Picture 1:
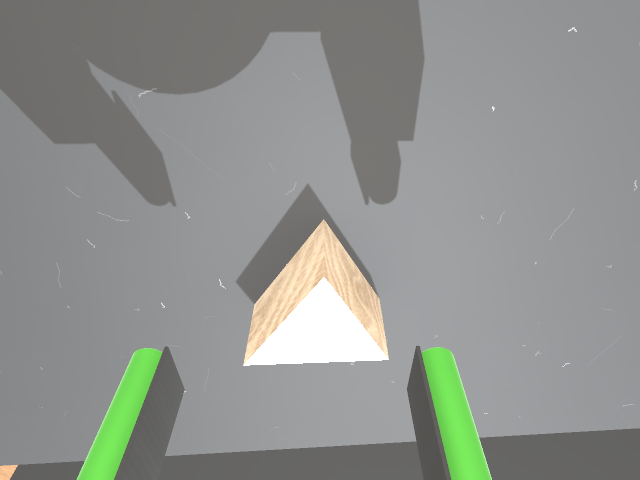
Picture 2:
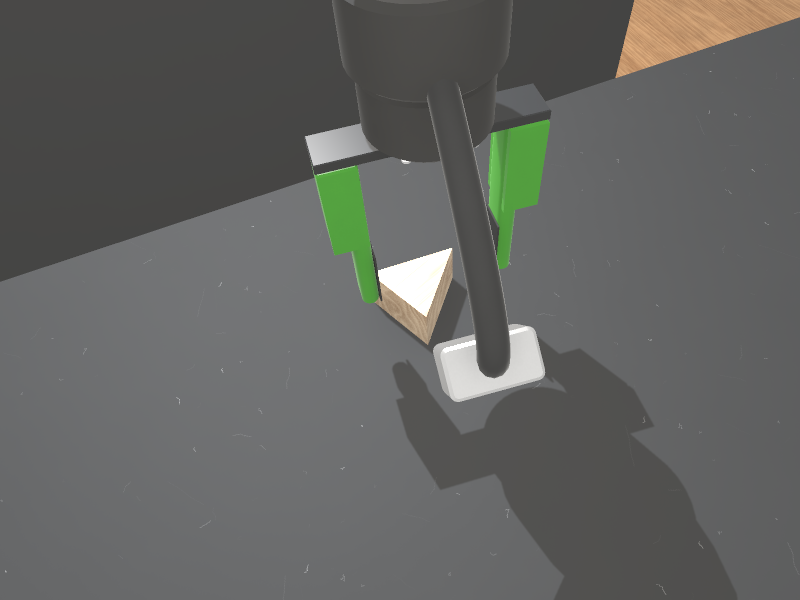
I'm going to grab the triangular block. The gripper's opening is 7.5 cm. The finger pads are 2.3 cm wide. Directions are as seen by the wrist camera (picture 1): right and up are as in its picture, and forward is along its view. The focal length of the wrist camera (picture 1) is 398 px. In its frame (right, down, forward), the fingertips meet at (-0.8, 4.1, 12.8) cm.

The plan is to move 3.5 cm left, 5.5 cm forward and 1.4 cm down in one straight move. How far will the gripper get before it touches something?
About 5.6 cm

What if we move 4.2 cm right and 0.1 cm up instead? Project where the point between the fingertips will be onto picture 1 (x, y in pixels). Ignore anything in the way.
(424, 365)

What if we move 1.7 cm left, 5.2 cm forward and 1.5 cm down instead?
(262, 364)
